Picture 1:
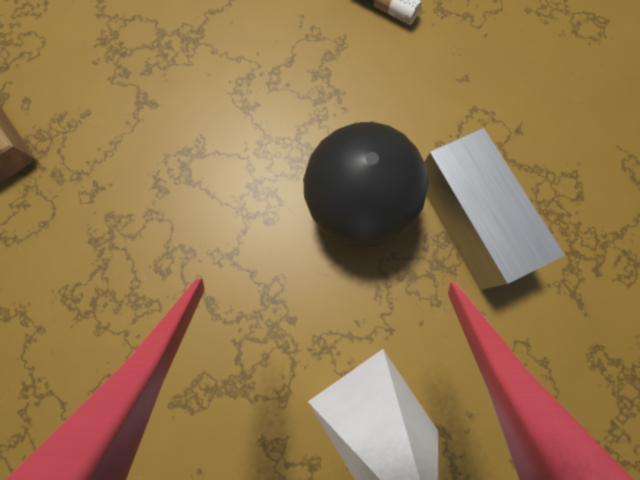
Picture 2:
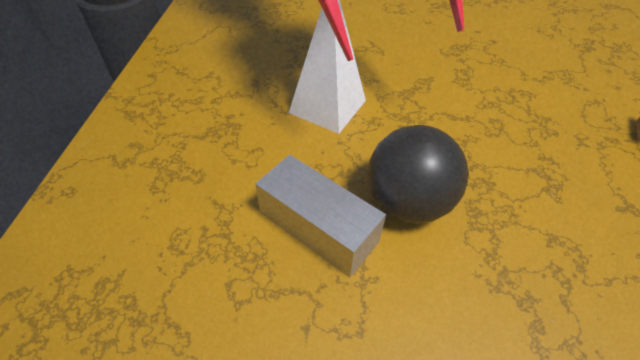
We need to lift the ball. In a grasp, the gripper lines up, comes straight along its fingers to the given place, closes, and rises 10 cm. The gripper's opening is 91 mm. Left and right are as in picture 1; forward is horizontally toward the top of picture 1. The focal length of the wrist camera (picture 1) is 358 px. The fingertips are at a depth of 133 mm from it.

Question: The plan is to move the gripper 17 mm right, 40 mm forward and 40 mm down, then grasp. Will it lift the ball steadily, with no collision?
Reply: No

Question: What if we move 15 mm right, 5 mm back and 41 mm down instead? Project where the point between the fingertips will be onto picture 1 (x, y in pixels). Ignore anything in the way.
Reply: [356, 305]

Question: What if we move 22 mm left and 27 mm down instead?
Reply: [275, 292]

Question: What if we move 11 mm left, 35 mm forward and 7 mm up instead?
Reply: [295, 190]

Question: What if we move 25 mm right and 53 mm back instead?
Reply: [401, 444]
